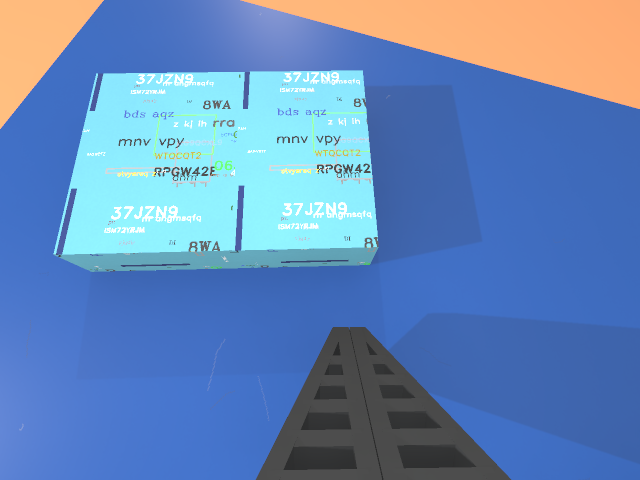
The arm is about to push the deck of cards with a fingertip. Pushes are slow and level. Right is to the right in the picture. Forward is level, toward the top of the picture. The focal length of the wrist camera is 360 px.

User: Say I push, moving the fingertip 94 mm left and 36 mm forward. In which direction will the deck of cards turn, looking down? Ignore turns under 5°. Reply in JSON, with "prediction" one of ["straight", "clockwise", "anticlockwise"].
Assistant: {"prediction": "clockwise"}

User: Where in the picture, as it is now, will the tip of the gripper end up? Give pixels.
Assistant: (55, 236)

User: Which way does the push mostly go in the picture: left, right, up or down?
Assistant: left

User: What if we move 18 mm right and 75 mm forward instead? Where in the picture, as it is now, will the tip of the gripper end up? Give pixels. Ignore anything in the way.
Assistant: (391, 138)
